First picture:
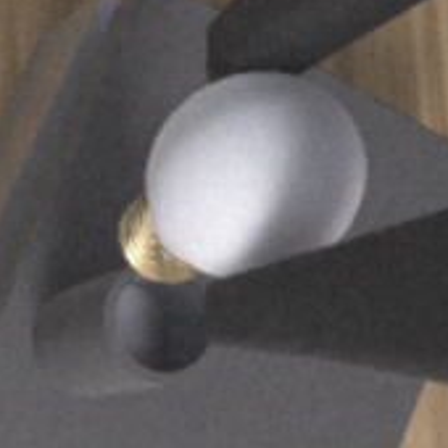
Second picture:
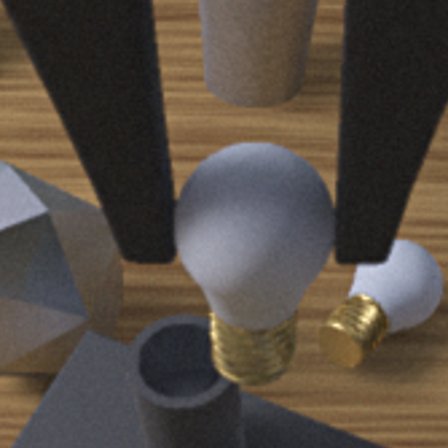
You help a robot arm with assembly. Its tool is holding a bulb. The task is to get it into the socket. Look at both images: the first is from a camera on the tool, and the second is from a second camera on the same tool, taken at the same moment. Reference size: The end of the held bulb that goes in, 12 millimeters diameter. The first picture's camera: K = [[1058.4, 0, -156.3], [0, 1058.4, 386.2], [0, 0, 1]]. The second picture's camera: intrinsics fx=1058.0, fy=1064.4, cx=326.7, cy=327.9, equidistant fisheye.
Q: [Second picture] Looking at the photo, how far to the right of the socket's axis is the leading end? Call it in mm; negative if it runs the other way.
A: 10
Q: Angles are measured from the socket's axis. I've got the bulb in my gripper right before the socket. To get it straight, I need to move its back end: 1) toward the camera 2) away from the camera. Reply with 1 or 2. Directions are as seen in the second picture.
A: 1
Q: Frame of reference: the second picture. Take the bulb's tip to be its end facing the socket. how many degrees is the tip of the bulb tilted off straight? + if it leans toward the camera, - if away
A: +6°
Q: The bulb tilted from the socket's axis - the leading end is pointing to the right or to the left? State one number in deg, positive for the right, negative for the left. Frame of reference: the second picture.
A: -3
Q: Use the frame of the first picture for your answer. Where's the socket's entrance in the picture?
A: (164,320)
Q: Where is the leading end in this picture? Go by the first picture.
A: (165,236)
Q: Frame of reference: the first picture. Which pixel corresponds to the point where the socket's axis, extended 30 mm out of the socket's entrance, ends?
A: (309,284)
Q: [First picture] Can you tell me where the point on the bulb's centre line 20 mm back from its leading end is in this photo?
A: (232,191)
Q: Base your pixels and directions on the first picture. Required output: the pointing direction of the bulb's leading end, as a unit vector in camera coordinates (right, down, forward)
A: [-0.04, 0.09, 0.99]
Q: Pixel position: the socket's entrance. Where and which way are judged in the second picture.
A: (181,360)
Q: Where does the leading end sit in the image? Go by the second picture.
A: (253,355)
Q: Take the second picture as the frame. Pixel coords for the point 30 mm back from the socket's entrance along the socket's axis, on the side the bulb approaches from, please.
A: (160,221)
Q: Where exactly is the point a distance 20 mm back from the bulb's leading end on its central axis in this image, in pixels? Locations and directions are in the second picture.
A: (254,252)
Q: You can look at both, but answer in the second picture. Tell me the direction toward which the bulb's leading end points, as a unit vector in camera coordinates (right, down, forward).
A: [-0.06, 0.67, 0.74]
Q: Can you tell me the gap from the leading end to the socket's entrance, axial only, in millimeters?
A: 1
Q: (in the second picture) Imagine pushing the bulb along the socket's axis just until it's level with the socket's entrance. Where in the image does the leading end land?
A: (253,358)
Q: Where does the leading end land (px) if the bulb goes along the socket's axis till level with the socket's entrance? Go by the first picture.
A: (162,238)
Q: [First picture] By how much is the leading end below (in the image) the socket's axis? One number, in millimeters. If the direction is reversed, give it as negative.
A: -10
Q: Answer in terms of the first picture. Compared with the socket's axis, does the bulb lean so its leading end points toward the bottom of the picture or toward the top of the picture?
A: down
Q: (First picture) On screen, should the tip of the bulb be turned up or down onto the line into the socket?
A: up
